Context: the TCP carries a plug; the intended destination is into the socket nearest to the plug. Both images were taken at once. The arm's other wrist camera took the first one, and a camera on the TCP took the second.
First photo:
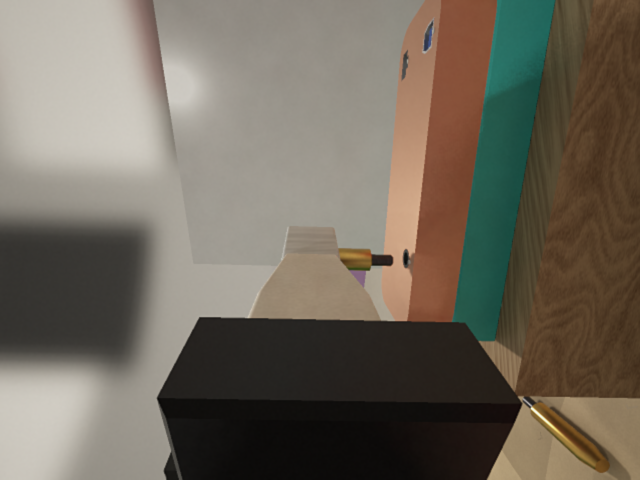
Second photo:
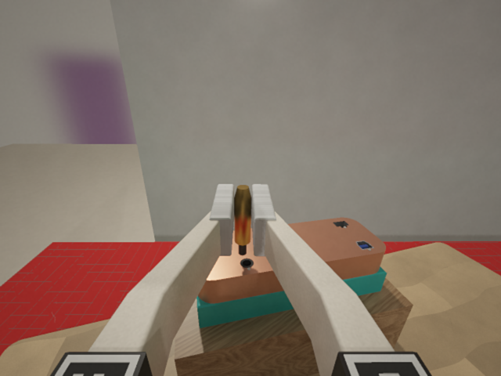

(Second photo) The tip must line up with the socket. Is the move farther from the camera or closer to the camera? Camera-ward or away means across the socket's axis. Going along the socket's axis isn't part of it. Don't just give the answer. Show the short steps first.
The second photo: tip at [242, 253], socket at [246, 263]
The first photo: tip at [392, 260], socket at [405, 258]
Let g be the gap along the axis, d the offset away from the second photo's camera, and s the offset to the right in the second photo
s ≈ -3.0 mm
In the second photo it looks 5.8 mm out along the axis: 0.74 g + 0.67 d + 0.01 s = 5.8
In the first photo it looks 6.0 mm out along the axis: 0.95 g + 0.28 d - 0.15 s = 6.0
Solving: g = 4.9 mm, d = 3.3 mm
Answer: closer
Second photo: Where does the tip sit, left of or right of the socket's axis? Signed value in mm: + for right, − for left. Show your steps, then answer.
Tip at [242, 253], socket at [246, 263]
Gap along the axis ≈ 4.8 mm
Pushed straight in, it lands at [242, 259]
Its miss has a component of 4.5 px left
Scale that way ≈ 1.49 px/mm
Offset = 4.5 / 1.49 = 3.0 mm
Answer: -3.0
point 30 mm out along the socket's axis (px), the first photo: [340, 256]
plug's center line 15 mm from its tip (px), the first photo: [360, 259]
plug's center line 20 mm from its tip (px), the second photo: [242, 228]
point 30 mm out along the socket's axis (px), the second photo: [247, 224]
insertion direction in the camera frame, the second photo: [-0.01, 0.91, 0.42]
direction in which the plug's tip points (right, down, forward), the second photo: [-0.01, 0.91, 0.42]
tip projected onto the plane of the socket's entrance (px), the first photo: [402, 260]
